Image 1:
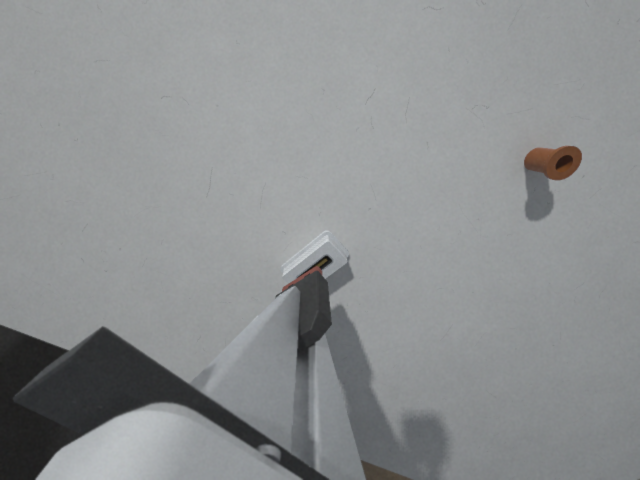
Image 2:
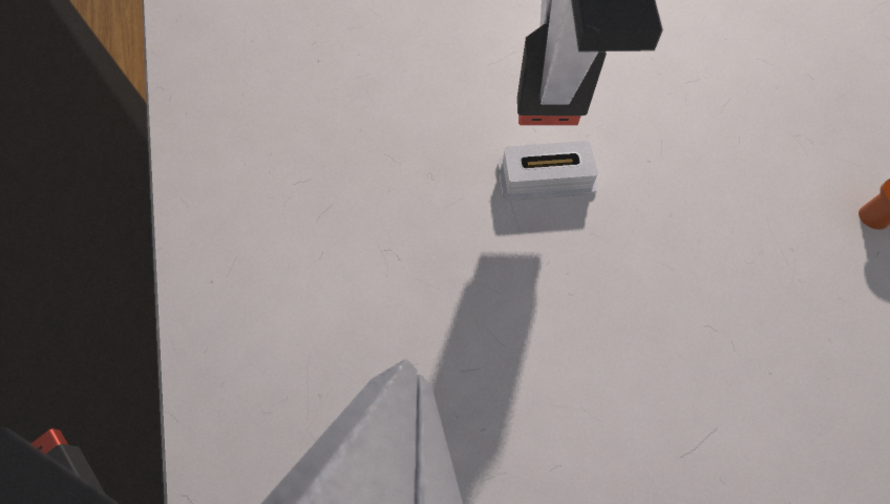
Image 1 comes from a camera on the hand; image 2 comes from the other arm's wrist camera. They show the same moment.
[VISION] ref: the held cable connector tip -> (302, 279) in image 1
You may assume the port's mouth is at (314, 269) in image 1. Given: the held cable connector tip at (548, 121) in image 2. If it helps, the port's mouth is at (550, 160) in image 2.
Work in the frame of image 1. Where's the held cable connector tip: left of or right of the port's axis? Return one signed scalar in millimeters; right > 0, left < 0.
-6.6
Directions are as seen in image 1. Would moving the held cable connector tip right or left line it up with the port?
right
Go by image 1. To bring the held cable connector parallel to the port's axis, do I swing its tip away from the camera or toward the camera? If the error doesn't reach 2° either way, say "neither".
neither
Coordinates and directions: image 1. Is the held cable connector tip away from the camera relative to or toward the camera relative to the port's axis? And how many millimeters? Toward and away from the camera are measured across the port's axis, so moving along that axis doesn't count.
toward, 3.6 mm
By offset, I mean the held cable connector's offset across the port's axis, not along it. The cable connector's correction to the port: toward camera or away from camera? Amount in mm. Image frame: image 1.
Away from camera, 3.6 mm.
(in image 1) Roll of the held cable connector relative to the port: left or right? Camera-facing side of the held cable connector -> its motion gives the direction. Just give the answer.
right
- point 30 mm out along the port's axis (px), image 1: (314, 303)
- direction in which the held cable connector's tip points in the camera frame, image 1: [-0.03, -0.42, 0.91]
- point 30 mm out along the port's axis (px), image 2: (564, 109)
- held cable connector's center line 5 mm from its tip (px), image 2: (550, 112)
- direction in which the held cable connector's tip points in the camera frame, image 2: [0.02, 0.46, 0.89]
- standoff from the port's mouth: 16.1 mm
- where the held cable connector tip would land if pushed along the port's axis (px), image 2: (542, 147)
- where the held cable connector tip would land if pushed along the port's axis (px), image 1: (303, 264)
